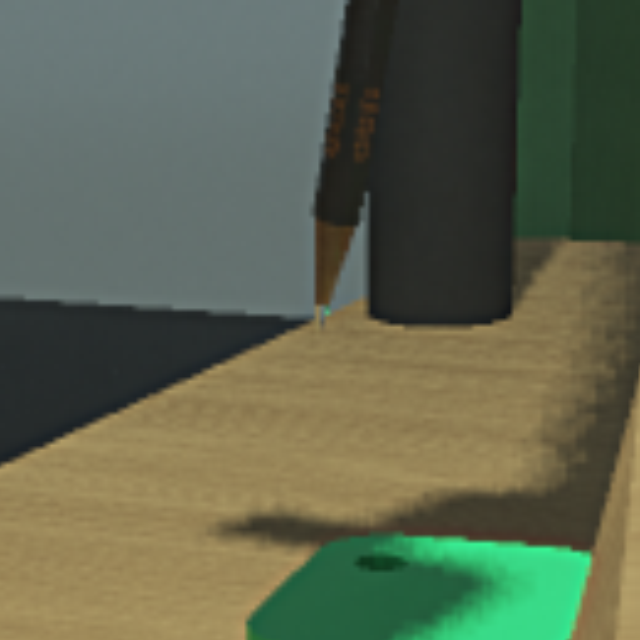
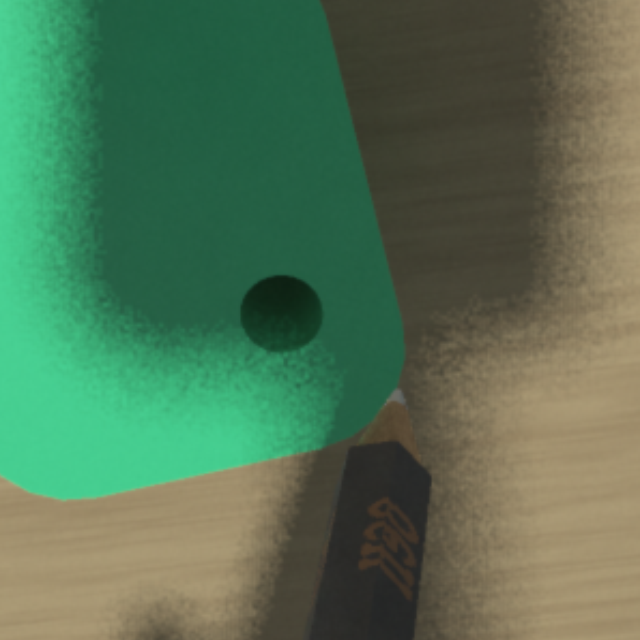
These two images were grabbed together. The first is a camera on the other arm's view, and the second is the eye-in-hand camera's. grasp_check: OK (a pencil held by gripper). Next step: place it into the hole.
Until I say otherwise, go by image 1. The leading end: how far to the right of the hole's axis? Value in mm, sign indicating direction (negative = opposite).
-9.9

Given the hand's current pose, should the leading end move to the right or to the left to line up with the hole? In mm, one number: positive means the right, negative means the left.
+9.9

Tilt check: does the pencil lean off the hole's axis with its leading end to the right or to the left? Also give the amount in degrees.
9.4 deg left

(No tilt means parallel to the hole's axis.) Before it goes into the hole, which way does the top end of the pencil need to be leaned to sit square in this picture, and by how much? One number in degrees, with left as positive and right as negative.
9.4°

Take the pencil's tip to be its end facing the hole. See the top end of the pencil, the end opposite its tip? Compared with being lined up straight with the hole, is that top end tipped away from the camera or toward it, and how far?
Toward the camera, 5.6 degrees.

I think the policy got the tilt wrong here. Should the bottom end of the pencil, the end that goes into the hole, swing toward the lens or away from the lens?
toward

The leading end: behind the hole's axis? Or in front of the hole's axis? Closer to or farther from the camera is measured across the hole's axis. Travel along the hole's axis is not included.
In front

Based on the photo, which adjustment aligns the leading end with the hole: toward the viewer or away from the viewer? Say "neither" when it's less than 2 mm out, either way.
Away

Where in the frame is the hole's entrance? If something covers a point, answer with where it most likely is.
x=381, y=562

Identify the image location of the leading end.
x=317, y=330

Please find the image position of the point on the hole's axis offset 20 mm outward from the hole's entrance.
x=381, y=441

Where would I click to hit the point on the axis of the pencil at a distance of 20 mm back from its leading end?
x=338, y=203

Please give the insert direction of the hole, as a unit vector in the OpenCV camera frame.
[0.03, 0.95, 0.31]

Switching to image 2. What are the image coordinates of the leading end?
x=397, y=393

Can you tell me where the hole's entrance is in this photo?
x=281, y=314

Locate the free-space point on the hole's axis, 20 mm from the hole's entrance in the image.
x=297, y=391

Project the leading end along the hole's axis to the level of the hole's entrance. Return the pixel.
x=349, y=243

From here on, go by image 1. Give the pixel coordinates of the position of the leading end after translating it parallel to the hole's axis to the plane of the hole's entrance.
x=319, y=568

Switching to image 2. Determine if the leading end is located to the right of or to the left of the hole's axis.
Right

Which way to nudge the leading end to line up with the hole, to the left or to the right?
Left
